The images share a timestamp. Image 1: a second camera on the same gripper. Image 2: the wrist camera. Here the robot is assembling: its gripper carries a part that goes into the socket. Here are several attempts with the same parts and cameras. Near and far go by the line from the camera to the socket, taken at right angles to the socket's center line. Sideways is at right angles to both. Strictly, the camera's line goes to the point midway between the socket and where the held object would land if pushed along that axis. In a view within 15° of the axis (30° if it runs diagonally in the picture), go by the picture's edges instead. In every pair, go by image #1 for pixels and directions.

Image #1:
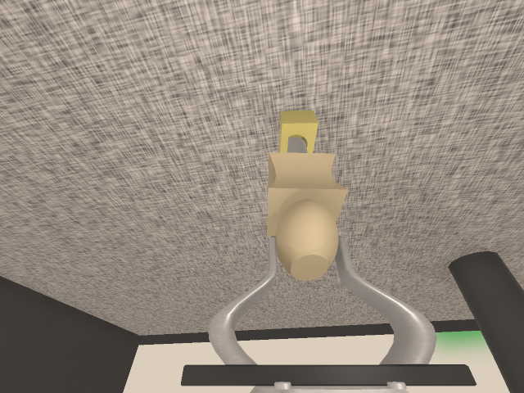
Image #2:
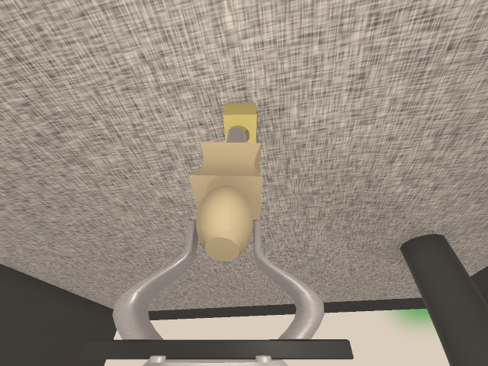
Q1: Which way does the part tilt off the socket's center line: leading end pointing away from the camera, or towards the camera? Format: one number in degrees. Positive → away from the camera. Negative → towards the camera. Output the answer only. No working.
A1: 1
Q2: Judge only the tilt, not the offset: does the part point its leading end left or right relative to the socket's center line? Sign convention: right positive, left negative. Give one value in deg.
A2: 2
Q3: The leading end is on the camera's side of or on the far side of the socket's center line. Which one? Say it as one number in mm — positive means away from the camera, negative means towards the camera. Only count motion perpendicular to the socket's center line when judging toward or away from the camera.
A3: -5
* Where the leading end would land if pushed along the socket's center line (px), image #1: [293, 141]
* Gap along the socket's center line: 9 mm

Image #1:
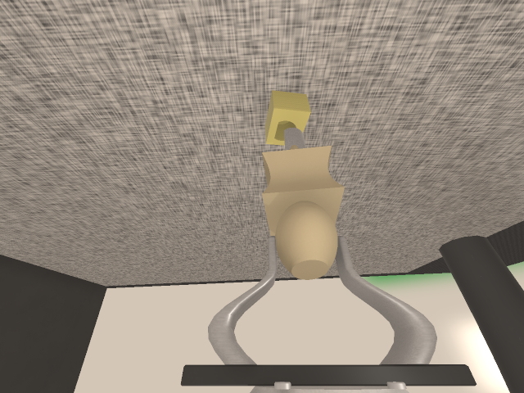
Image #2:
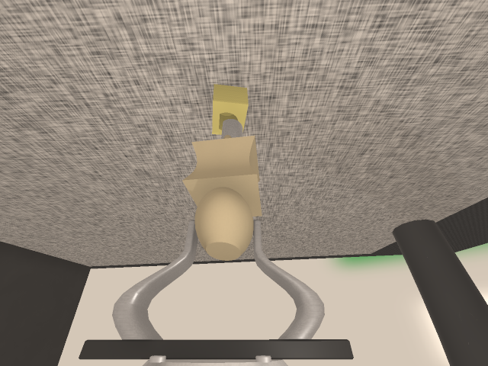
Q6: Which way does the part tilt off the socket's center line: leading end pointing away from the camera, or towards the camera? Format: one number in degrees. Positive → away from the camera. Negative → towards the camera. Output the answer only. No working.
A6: 7
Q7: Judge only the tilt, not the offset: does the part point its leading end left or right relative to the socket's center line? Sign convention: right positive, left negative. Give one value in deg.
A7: 1
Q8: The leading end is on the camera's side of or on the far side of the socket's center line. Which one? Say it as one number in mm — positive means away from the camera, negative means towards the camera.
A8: -3
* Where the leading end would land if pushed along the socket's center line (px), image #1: [289, 127]
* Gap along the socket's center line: 12 mm

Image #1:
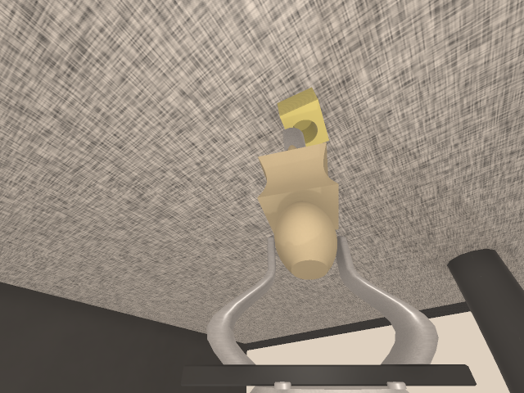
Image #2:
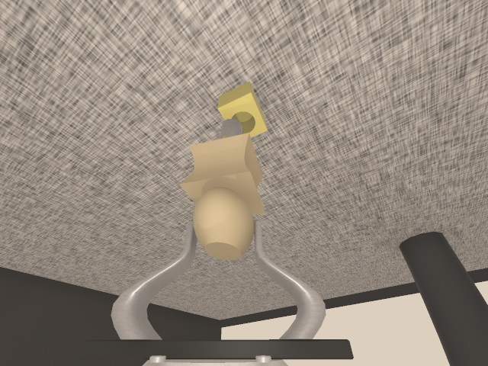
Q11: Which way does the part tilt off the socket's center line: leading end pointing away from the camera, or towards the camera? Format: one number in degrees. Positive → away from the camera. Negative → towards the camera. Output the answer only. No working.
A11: -4
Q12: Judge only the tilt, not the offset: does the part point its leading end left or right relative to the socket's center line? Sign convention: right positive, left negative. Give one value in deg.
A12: 4
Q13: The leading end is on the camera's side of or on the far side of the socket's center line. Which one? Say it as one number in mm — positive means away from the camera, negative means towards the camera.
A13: 0
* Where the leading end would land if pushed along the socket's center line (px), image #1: [291, 136]
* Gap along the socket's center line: 1 mm
